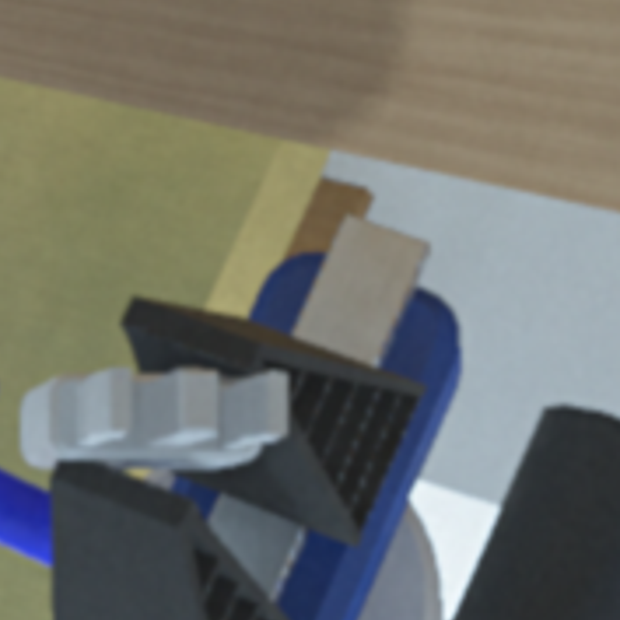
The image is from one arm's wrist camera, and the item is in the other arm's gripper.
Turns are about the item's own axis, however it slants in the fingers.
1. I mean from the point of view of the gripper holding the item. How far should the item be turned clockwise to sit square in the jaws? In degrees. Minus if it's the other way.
-25
